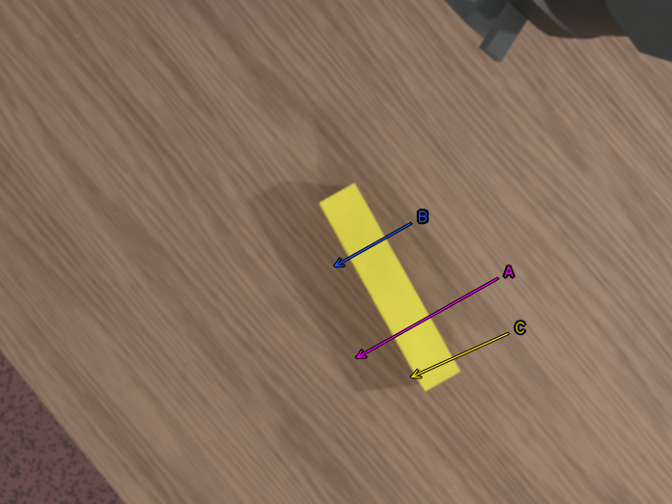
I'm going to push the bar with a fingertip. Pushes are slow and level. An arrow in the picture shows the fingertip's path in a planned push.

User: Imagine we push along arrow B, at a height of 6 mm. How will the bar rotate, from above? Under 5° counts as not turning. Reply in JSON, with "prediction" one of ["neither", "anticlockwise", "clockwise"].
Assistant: {"prediction": "anticlockwise"}
